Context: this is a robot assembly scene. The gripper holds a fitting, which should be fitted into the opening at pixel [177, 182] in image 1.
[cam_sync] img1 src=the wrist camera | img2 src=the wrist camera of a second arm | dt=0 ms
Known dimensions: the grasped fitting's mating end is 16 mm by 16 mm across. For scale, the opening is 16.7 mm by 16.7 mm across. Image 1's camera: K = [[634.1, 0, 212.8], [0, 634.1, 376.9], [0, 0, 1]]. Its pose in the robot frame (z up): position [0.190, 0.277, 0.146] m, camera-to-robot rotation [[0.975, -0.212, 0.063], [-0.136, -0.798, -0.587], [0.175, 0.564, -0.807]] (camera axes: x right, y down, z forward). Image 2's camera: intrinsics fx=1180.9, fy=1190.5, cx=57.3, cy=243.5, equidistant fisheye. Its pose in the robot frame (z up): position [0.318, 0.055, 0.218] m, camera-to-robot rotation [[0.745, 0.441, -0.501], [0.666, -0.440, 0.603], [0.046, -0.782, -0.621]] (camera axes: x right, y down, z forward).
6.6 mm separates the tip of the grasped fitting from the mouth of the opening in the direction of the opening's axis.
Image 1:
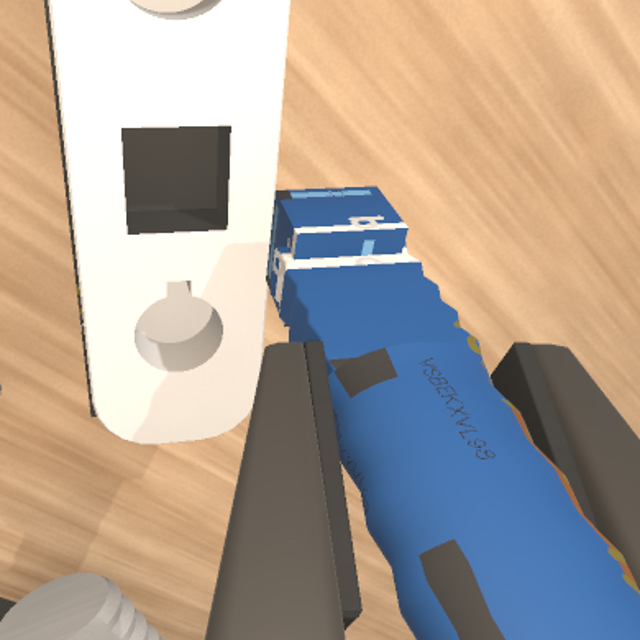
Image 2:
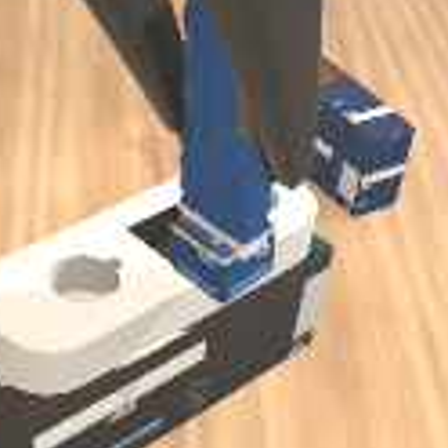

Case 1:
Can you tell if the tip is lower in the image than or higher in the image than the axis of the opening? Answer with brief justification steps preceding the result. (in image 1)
Tip at (317, 232), opening at (177, 182)
Gap along the axis ≈ 6.6 mm
Pushed straight in, it lands at (305, 217)
Its miss has a component of 43.4 px down in the image
Scale that way ≈ 5.99 px/mm
Offset = 43.4 / 5.99 = 7.2 mm
=> lower
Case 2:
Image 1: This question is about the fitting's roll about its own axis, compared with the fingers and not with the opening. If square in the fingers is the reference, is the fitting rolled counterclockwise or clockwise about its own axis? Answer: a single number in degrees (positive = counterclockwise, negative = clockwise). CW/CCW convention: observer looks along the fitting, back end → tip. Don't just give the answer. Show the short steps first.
Across its tip, its midline runs from (271, 234) to (362, 230)
Square in the fingers, that would run from (271, 234) to (362, 230)
So it's rolled about 0°
=> 0
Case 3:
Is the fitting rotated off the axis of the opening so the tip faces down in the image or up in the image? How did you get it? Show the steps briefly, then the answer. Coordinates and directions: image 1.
Tip at (317, 232)
50 mm back along its center line: (451, 476)
If it were straight, that would be at (475, 428)
The difference has a component of 52.4 px down in the image
At about 7.81 px/mm, that's 52.4 / 7.81 = 6.7 mm
Its back end leans asin(6.7 / 50) = 8° that way, so its tip points up in the image
=> up
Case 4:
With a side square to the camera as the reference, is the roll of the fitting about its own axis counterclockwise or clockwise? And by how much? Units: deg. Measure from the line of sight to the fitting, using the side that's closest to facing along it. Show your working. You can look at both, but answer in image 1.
Across its tip, its midline runs from (271, 234) to (362, 230)
Square to the camera, that would run from (276, 256) to (360, 207)
So it's rolled about 33° clockwise
=> 33° clockwise
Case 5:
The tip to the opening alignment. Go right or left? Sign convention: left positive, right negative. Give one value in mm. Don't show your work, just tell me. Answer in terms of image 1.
21.6
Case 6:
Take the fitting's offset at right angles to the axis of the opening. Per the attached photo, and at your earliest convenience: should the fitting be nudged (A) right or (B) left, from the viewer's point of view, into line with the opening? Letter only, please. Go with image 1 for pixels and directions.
B
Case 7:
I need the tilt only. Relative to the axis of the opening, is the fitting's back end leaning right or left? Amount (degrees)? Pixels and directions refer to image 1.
1° left
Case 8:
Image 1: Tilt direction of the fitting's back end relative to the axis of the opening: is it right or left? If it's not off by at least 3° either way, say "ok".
ok
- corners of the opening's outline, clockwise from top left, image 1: (120, 128), (231, 125), (227, 230), (127, 234)
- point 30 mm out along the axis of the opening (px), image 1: (209, 261)
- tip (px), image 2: (222, 270)
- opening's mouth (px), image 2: (173, 233)
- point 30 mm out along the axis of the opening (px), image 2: (187, 126)
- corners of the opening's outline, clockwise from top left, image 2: (124, 228), (175, 204), (223, 238), (172, 264)
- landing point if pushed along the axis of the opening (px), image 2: (218, 293)
